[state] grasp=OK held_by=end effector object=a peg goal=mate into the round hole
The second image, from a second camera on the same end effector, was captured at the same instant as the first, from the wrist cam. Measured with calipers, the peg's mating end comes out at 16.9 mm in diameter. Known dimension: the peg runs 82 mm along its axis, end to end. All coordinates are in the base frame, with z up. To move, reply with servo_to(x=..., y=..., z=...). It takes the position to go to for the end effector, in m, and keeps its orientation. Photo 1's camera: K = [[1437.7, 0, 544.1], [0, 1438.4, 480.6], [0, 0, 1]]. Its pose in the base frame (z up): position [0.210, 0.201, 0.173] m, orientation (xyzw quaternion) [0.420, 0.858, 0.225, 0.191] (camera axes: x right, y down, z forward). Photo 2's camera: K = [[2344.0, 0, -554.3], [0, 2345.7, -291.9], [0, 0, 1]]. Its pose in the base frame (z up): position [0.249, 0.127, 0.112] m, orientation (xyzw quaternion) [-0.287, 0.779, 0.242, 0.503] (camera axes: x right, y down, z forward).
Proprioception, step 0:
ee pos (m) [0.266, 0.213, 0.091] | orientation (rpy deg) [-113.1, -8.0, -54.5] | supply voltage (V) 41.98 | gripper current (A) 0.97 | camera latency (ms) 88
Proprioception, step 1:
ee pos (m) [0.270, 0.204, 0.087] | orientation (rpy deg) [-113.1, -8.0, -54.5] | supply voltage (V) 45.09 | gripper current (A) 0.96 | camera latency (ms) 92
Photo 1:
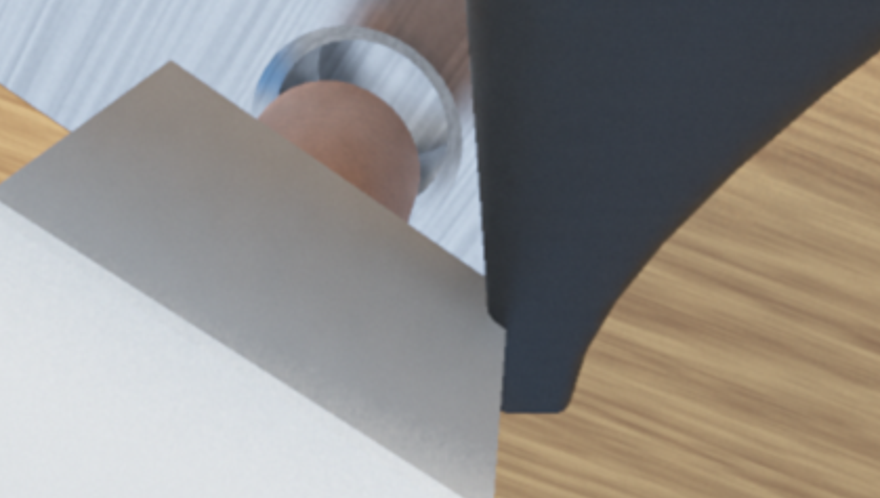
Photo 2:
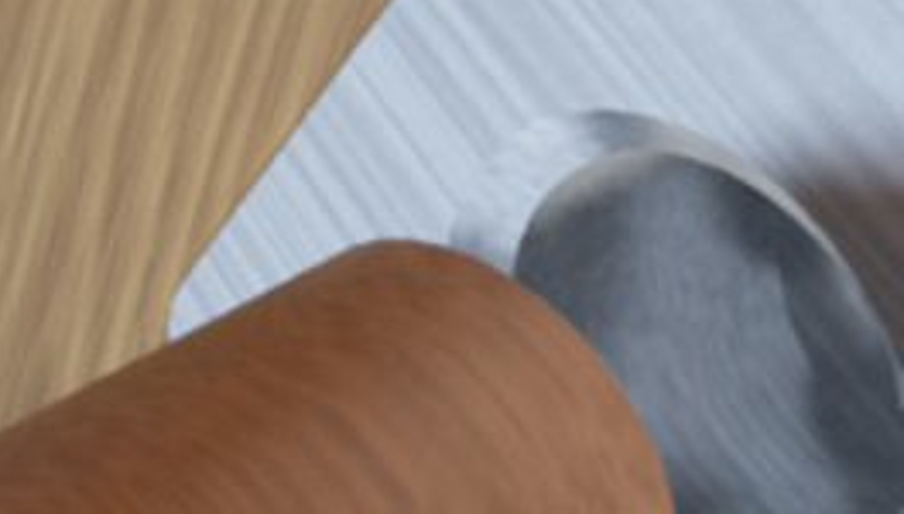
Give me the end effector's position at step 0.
[0.266, 0.213, 0.091]
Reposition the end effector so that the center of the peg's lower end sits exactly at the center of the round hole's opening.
servo_to(x=0.270, y=0.204, z=0.079)
